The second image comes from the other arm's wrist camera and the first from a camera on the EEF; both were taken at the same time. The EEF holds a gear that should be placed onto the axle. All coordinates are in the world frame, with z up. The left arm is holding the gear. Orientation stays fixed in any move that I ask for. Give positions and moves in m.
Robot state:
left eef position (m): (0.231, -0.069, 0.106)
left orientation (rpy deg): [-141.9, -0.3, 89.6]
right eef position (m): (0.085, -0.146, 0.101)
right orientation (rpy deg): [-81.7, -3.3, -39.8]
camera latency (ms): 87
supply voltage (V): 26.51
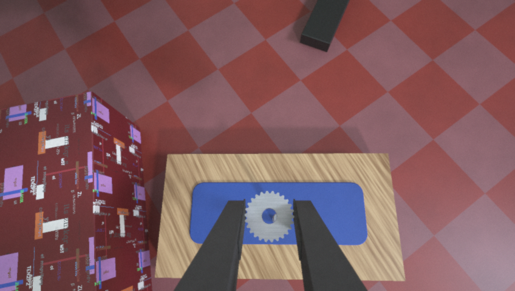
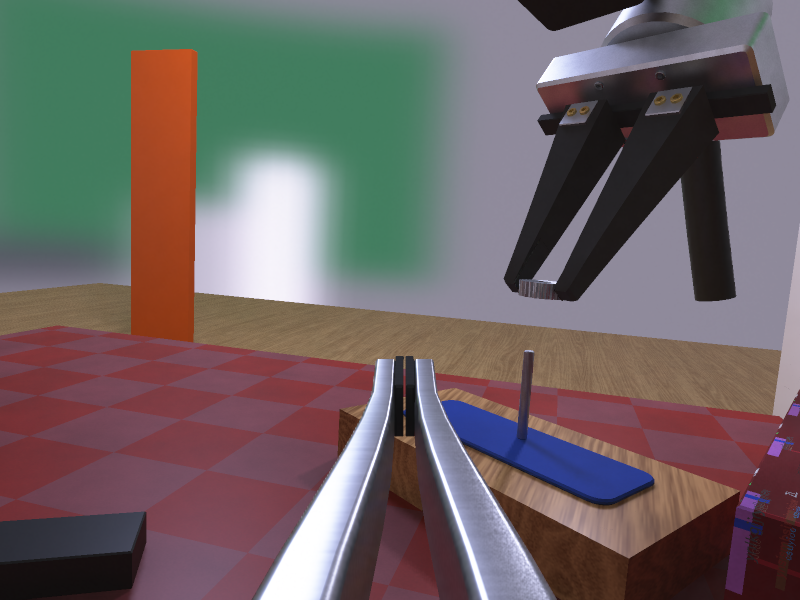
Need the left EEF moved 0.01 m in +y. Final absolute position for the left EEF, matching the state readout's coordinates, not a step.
(0.231, -0.059, 0.106)

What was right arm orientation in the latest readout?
[-81.7, -3.3, -39.8]
